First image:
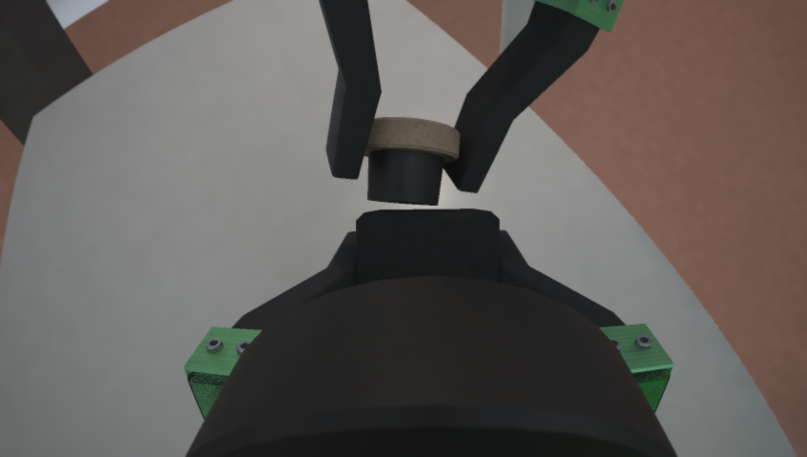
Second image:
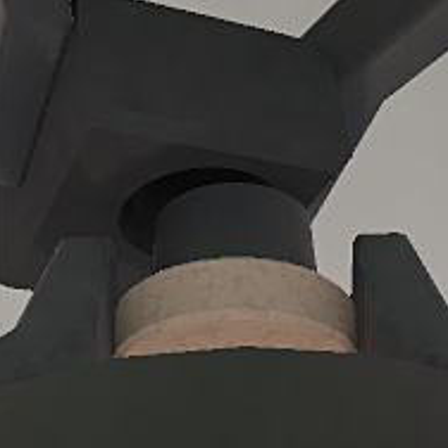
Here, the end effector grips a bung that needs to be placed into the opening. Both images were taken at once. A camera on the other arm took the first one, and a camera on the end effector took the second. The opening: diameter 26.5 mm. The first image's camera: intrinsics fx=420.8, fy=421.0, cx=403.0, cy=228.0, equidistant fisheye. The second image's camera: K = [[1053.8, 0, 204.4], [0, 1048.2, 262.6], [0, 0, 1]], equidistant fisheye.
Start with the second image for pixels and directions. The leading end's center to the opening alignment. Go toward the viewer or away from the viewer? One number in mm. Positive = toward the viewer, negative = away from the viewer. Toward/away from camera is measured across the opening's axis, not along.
-0.1

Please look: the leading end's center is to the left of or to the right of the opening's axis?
Right

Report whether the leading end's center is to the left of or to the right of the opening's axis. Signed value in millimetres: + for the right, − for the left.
4.9

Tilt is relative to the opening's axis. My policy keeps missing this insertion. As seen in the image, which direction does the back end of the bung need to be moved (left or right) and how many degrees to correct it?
Right, 6 degrees

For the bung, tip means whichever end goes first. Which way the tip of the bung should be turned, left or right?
It should be turned to the left.
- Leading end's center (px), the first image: (402, 202)
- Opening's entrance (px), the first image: (415, 210)
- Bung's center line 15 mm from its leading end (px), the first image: (406, 159)
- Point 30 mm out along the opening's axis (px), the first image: (414, 125)
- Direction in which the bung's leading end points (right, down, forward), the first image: [-0.08, 1.00, 0.02]
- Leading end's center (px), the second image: (233, 227)
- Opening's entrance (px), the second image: (201, 217)
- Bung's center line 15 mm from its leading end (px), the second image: (234, 310)
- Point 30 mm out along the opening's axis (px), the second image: (221, 386)
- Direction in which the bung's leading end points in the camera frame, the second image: [0.00, -0.85, 0.53]
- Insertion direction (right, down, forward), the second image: [-0.10, -0.84, 0.53]
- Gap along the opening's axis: 2.9 mm
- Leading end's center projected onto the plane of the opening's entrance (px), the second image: (231, 213)
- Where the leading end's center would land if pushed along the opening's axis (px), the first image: (402, 210)
